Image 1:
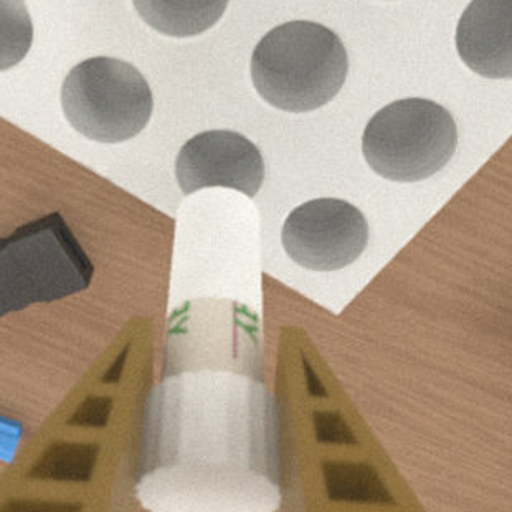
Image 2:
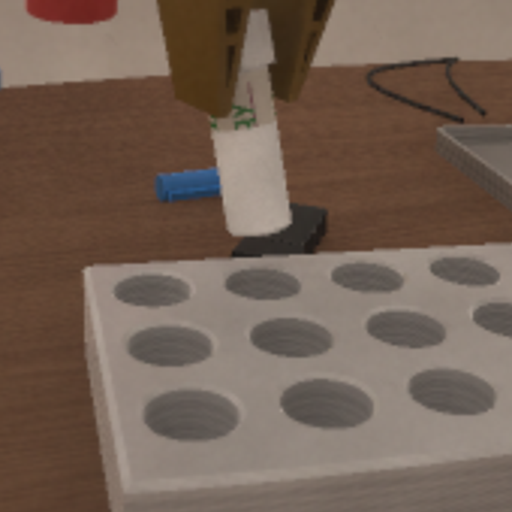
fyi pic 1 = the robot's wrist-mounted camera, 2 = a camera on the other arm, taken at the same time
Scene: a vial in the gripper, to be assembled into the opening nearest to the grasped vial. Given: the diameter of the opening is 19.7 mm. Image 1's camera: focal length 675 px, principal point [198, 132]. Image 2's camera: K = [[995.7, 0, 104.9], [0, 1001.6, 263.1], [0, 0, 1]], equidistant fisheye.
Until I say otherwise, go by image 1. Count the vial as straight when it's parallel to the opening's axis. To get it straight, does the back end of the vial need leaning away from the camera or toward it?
Toward the camera

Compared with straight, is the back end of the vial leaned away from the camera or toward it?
Away from the camera

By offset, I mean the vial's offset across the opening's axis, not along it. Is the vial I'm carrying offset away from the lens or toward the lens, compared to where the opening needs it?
It's offset away from the lens.
